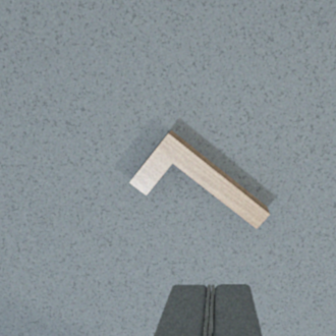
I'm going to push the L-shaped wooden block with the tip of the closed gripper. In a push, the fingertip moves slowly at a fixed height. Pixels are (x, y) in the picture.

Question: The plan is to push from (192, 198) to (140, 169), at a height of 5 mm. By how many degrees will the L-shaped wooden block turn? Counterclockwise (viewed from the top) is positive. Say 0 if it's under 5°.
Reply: -13
